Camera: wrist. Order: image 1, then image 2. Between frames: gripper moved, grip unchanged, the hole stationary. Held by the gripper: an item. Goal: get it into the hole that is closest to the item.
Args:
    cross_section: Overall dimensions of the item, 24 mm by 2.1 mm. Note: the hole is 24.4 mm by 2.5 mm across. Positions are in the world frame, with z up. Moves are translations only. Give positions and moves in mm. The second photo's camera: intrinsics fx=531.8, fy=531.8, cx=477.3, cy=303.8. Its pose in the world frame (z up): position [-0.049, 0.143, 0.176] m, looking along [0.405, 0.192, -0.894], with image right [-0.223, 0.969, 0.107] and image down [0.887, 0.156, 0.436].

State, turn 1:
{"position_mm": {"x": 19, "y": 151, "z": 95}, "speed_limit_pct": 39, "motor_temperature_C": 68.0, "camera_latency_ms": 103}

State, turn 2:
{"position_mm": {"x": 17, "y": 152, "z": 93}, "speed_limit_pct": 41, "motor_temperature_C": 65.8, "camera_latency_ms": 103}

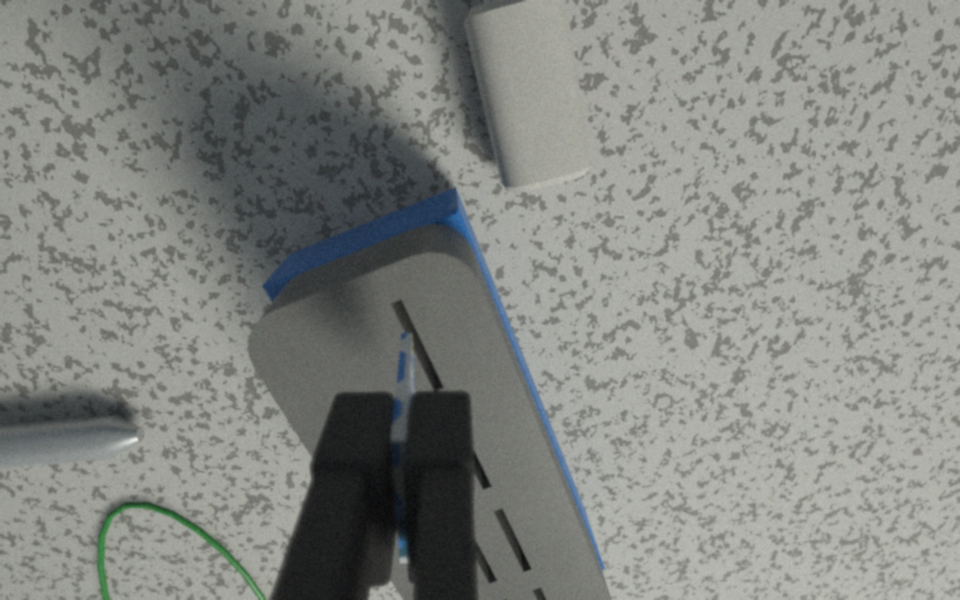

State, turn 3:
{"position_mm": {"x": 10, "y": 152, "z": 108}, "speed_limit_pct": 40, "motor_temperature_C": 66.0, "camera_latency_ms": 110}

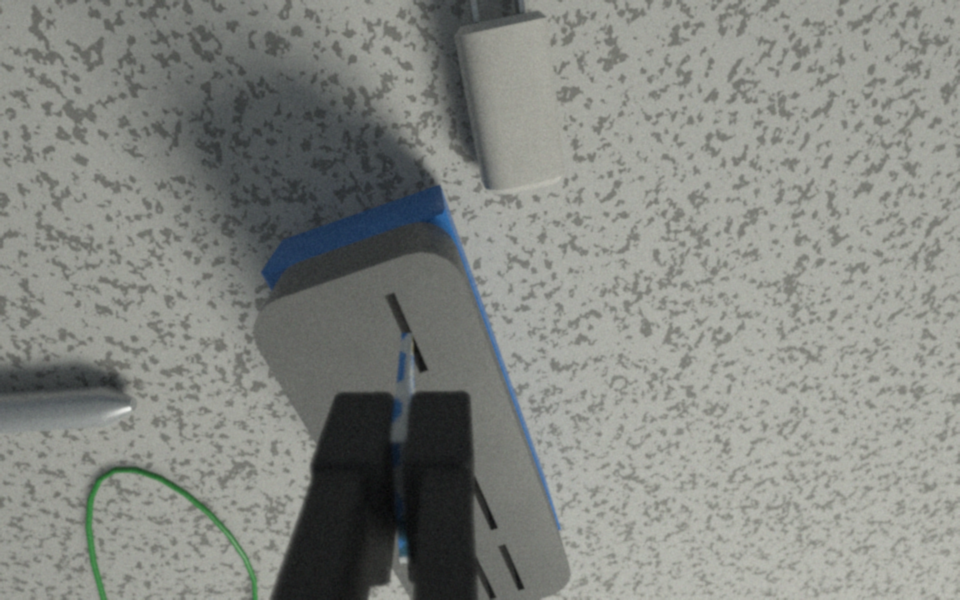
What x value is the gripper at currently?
10 mm
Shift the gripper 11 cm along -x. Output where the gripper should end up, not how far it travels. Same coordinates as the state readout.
{"x": -100, "y": 152, "z": 108}
